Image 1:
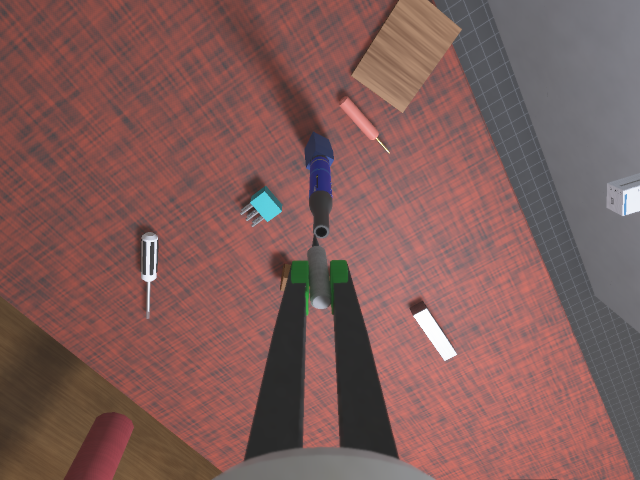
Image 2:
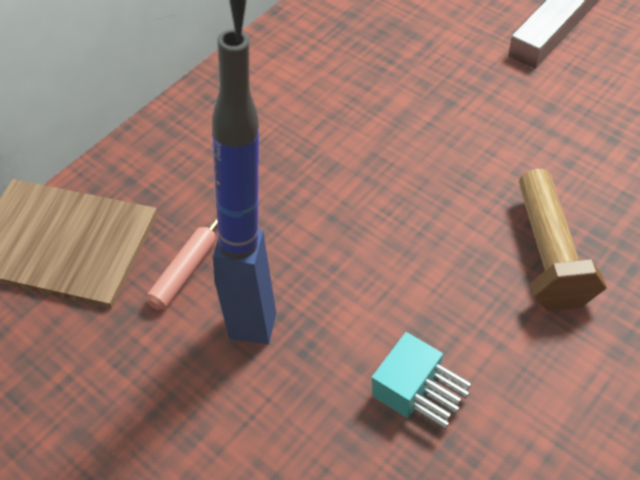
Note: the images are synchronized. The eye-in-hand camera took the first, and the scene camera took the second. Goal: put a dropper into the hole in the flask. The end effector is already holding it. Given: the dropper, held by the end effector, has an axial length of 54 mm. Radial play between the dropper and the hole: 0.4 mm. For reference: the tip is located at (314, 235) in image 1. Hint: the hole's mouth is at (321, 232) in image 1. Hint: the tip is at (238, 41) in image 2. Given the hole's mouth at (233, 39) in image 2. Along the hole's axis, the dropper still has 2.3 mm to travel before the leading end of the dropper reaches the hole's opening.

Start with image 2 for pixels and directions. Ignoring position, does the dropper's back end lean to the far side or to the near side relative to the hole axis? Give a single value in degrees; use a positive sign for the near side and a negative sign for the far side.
-3
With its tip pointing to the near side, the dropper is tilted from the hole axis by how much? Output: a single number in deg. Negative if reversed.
3
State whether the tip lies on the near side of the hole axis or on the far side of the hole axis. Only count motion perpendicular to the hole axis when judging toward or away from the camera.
near side
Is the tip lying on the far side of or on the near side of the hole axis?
near side
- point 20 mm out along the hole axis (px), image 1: (321, 252)
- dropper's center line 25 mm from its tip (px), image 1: (317, 262)
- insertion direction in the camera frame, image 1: [-0.01, -0.53, 0.85]
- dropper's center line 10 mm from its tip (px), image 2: (238, 11)
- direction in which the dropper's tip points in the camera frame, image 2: [-0.06, 0.62, 0.78]
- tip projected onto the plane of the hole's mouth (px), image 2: (238, 47)
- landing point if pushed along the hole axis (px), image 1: (314, 233)
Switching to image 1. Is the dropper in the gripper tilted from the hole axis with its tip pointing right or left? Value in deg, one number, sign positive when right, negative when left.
-3
